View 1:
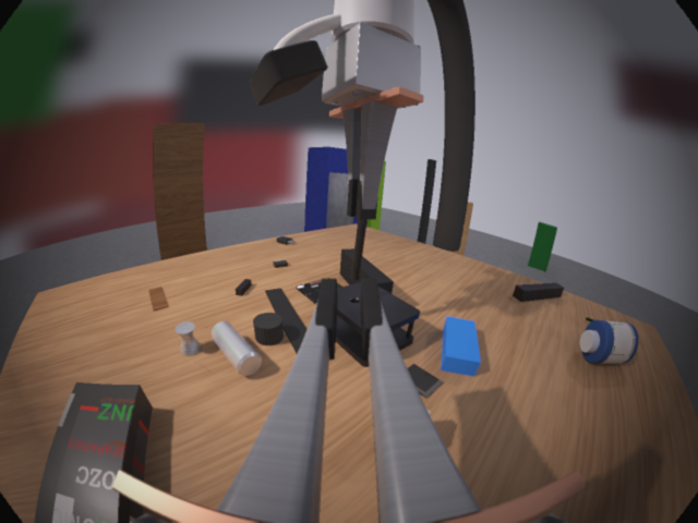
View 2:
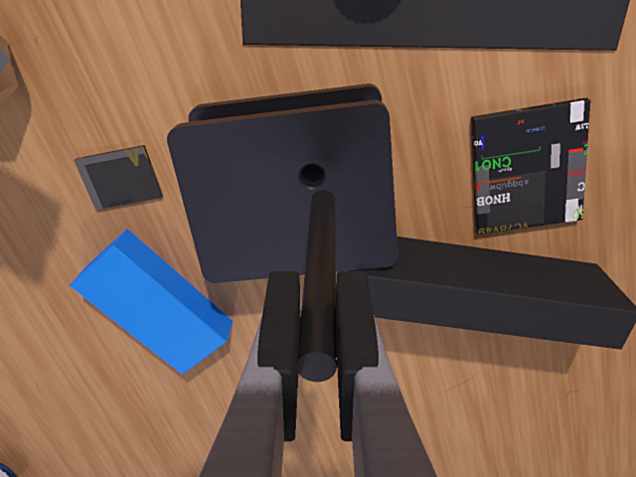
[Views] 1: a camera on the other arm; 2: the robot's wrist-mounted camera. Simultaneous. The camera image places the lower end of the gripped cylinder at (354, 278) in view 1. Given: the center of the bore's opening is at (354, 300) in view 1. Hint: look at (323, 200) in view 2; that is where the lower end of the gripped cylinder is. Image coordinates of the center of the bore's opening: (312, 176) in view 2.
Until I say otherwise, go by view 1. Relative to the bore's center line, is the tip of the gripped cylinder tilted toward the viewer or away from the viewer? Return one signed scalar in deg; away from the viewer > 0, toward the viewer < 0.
-1
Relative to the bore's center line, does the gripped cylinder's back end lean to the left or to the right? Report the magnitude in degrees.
2° right
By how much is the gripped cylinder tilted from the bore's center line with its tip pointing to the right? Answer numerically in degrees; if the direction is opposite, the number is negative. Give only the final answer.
-2
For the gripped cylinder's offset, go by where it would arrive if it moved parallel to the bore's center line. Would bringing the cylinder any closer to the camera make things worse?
No
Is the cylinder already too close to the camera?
No
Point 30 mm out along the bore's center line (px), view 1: (357, 270)
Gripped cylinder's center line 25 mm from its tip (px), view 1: (358, 252)
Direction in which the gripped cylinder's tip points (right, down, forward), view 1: [-0.12, 0.94, 0.33]
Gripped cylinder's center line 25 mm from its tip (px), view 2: (321, 239)
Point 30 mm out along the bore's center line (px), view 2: (309, 210)
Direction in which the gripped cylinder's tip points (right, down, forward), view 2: [0.03, -0.50, 0.87]
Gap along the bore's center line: 20.8 mm
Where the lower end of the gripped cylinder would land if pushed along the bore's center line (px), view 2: (324, 178)
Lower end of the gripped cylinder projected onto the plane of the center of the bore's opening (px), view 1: (353, 298)
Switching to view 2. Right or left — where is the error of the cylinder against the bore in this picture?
Right
